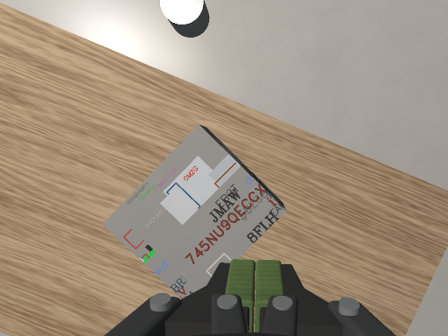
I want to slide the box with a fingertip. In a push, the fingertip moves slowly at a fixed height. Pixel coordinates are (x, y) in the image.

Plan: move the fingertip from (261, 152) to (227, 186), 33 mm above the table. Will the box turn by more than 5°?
No.
